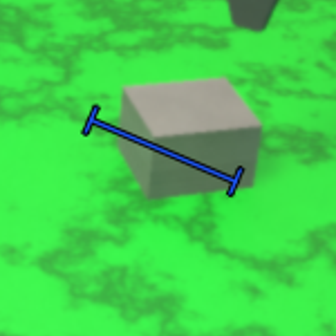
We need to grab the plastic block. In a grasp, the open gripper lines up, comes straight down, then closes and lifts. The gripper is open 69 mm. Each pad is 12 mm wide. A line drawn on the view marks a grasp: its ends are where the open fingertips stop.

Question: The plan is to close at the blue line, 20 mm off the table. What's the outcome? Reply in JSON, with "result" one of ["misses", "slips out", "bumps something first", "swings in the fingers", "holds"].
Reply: {"result": "slips out"}
